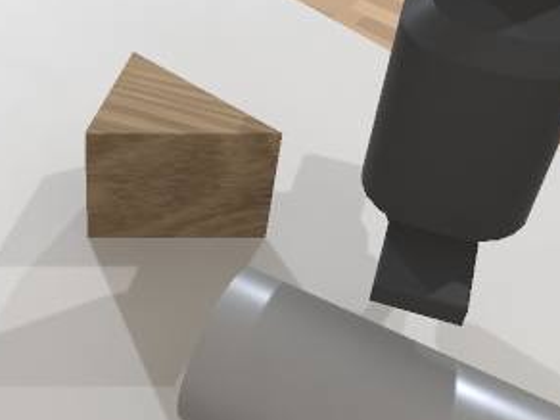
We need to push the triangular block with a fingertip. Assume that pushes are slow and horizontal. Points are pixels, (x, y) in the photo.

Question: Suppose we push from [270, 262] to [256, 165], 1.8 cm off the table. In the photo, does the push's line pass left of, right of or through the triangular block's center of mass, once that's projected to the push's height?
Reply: Right of it

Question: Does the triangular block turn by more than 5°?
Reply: Yes.
